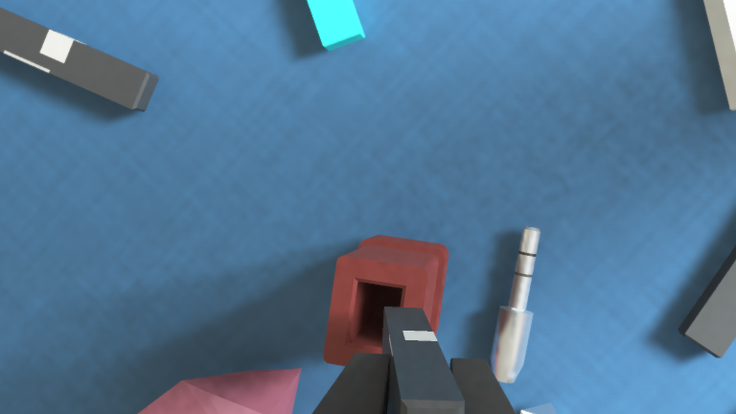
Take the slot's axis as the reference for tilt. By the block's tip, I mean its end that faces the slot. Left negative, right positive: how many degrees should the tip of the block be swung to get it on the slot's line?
9°
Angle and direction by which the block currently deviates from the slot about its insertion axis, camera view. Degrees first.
5° counterclockwise
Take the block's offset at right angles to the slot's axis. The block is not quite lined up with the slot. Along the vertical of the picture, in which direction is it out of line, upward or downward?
Downward
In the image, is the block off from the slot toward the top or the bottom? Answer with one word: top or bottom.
bottom
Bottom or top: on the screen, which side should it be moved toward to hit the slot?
top
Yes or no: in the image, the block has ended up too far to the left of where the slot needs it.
No
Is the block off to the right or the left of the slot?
It's off to the right.
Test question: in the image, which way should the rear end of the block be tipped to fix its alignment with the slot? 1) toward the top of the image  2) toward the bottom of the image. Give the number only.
1
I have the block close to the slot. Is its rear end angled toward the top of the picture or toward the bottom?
Bottom
